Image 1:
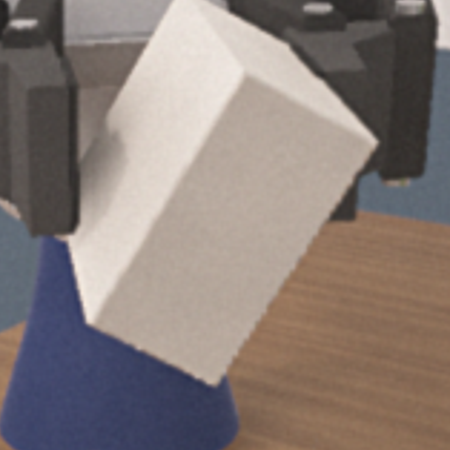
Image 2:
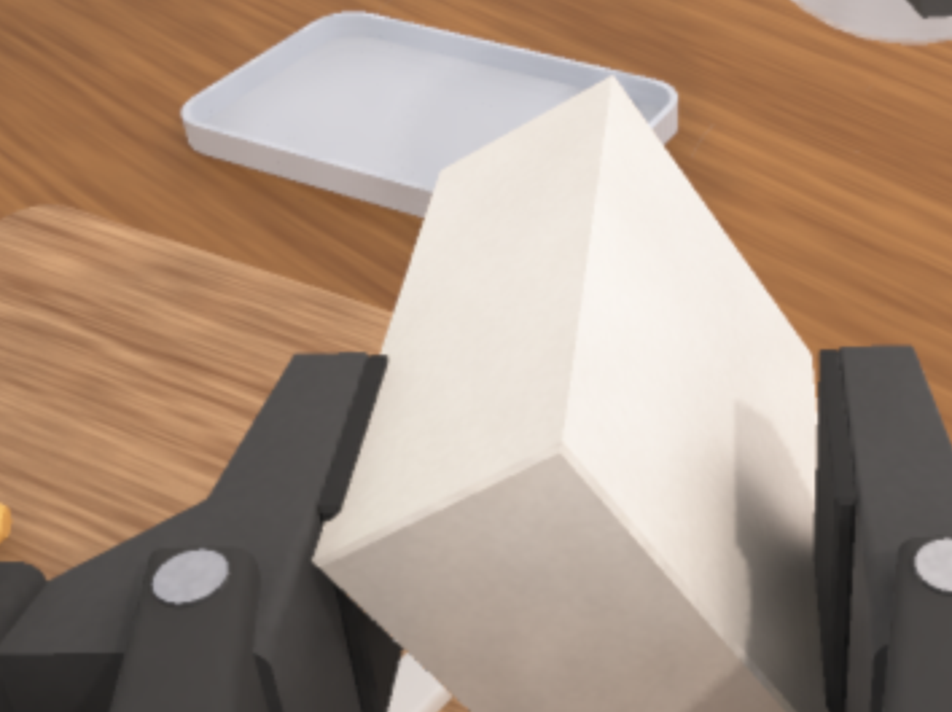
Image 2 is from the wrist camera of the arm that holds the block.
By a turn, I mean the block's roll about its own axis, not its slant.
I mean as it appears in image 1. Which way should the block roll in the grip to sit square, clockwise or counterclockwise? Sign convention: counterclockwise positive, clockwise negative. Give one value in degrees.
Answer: 30.4
